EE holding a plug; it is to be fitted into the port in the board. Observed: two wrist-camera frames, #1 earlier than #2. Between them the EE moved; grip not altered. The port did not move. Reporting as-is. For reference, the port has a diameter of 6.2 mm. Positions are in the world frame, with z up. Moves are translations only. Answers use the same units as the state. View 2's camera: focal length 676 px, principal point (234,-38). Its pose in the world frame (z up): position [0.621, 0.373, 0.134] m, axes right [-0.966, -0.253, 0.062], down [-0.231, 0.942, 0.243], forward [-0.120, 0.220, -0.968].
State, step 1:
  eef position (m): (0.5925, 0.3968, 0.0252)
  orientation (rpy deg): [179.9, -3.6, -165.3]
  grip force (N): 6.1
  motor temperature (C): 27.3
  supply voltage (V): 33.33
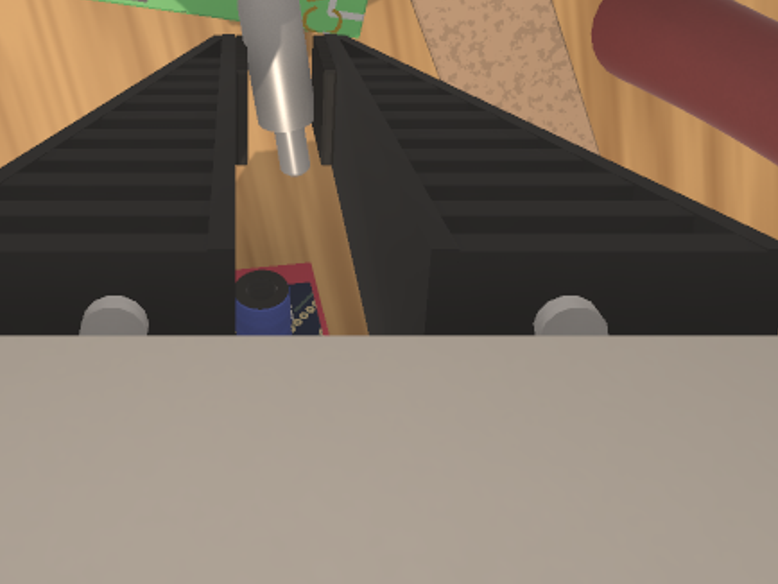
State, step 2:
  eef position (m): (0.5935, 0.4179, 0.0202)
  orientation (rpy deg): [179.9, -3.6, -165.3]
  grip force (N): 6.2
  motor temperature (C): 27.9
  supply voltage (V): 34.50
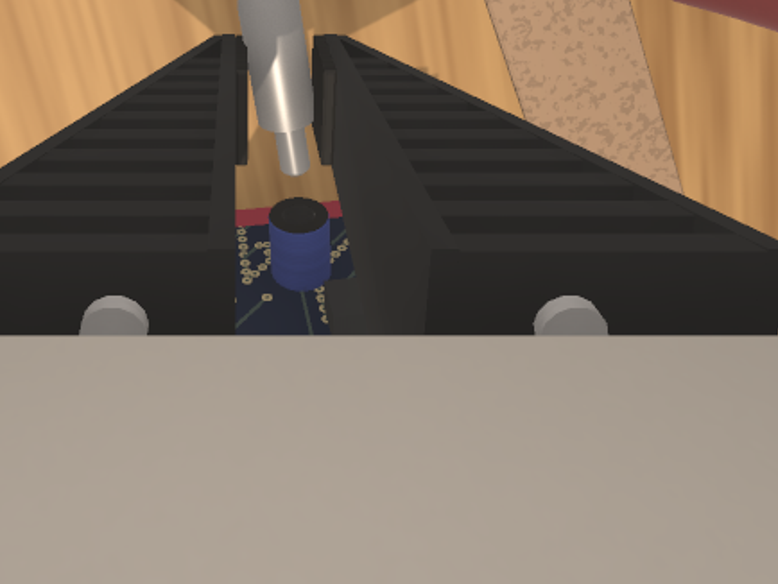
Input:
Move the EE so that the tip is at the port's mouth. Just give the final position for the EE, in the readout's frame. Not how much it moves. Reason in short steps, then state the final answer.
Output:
Now at (0.5935, 0.4179, 0.0202)
Move by (-0.0027, 0.0084, 0.0008)
x: 0.5935 - 0.0027 = 0.5908
y: 0.4179 + 0.0084 = 0.4263
z: 0.0202 + 0.0008 = 0.0210
Answer: (0.5908, 0.4263, 0.0210)
